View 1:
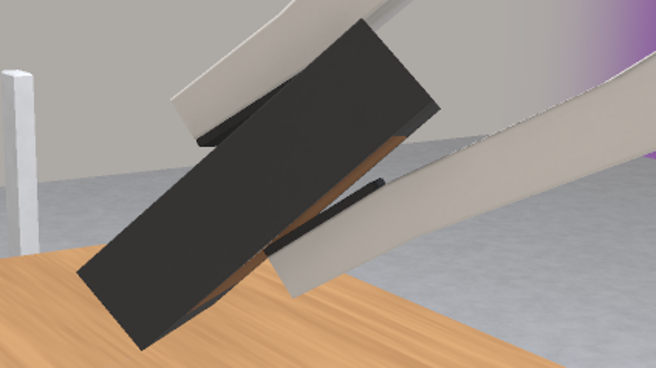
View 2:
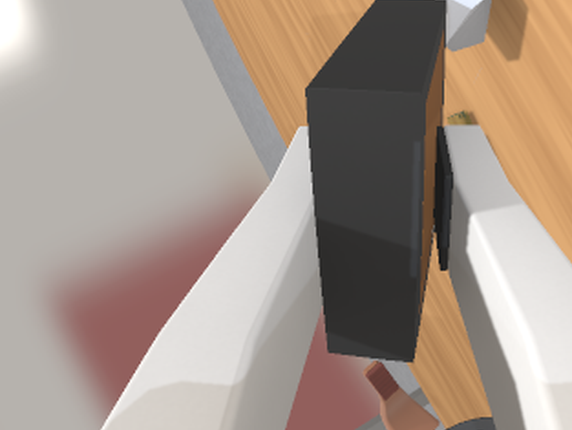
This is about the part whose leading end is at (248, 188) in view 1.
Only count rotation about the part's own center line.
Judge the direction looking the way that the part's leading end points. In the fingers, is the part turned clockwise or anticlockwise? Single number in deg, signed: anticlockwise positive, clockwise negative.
-9
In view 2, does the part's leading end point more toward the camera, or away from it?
away
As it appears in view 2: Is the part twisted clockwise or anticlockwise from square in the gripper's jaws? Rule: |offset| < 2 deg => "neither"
clockwise
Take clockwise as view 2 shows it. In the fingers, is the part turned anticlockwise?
no
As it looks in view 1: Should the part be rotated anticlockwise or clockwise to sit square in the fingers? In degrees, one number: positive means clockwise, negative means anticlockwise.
9
